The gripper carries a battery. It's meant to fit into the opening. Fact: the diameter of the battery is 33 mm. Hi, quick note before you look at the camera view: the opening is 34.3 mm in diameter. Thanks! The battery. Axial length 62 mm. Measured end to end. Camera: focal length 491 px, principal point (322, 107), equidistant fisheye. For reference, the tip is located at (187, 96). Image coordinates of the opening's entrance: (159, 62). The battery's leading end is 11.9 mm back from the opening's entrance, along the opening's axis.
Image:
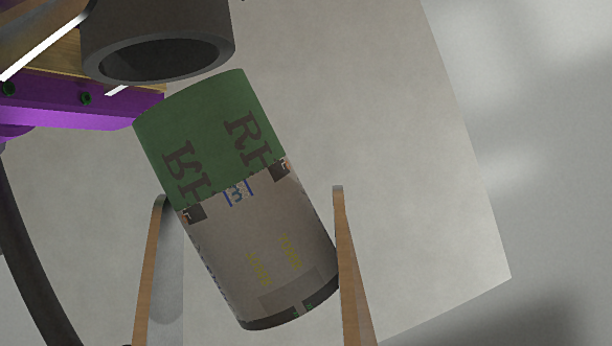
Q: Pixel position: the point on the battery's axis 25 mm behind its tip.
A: (230, 181)
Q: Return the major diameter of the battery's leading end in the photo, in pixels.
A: 124
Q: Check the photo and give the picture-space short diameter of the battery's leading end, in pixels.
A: 18
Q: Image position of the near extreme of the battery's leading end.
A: (189, 84)
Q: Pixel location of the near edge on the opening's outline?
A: (155, 40)
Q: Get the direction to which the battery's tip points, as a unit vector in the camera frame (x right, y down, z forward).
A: [-0.46, -0.89, 0.00]
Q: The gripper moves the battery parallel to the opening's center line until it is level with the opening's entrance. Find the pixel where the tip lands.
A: (181, 54)
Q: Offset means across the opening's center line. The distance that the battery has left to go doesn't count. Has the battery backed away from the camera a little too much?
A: No
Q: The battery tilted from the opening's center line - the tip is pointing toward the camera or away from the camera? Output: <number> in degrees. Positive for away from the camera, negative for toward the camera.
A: -5.6
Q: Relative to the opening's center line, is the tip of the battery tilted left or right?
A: Left
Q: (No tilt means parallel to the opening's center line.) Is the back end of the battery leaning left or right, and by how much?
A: Right, 17.6°
